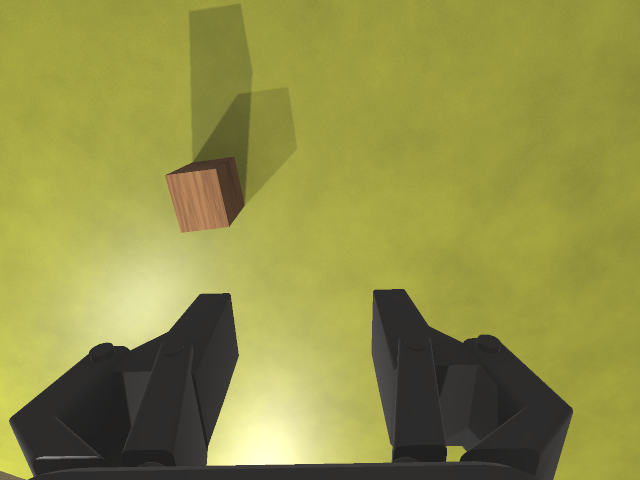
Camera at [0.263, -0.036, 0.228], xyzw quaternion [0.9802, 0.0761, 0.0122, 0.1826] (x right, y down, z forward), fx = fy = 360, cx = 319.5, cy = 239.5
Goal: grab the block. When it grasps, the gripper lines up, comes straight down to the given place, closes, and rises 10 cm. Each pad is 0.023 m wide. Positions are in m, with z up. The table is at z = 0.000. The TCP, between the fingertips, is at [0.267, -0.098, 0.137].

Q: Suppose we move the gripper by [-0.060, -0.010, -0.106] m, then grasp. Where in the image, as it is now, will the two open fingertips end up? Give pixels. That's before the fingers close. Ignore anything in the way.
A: [171, 219] and [242, 217]

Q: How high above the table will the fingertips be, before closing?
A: 0.031 m

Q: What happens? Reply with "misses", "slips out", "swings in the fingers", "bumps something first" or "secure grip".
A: secure grip

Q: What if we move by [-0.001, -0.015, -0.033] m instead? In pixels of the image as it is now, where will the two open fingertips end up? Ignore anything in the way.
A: [247, 308] and [350, 306]

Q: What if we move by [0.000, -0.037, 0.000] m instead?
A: [227, 417] and [349, 415]

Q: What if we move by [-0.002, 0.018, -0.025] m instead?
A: [248, 239] and [367, 236]

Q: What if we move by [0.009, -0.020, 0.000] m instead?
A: [258, 382] and [386, 379]
